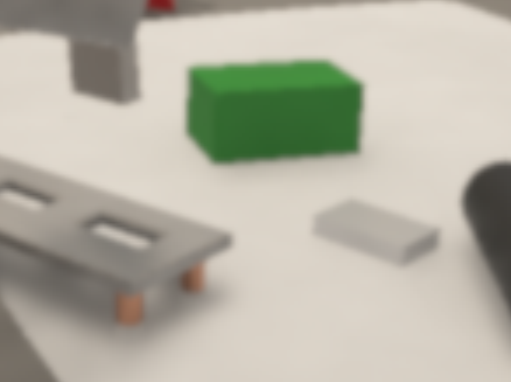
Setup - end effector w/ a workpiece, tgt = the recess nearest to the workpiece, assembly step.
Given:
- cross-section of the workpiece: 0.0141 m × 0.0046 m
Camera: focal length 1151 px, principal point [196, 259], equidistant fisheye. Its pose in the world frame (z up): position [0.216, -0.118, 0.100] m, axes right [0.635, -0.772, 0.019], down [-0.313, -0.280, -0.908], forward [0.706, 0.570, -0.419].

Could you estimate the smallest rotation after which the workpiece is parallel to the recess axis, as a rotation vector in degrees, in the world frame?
[1, 4, 0]

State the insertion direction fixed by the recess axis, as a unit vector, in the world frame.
[0.00, 0.00, -1.00]

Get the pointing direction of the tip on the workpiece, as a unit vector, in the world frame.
[0.08, -0.02, -1.00]

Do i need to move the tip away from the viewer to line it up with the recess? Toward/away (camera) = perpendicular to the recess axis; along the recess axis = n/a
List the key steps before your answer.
Tip at [106, 95], recess at [120, 227]
Gap along the axis ≈ 25.6 mm
Pushed straight in, it lands at [107, 221]
Its miss has a component of 6.4 px away from the viewer
Scale that way ≈ 2.01 px/mm
Offset = 6.4 / 2.01 = 3.2 mm
Answer: No

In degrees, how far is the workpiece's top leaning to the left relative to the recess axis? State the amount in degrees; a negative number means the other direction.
4

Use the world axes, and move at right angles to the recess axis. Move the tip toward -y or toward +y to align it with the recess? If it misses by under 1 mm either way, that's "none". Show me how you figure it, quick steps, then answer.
Move to the right ≈ 2.4 mm, along [0.69, -0.73, 0.00]
Move away from the viewer ≈ -3.2 mm, along [0.73, 0.69, 0.00]
y: 2.4 × -0.73 + -3.2 × 0.69 = -4.0 mm
Answer: -y
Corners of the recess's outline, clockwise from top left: [75, 222], [101, 211], [165, 233], [139, 245]
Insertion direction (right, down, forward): [-0.02, 0.91, 0.42]
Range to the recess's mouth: 22.3 cm
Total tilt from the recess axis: 5°
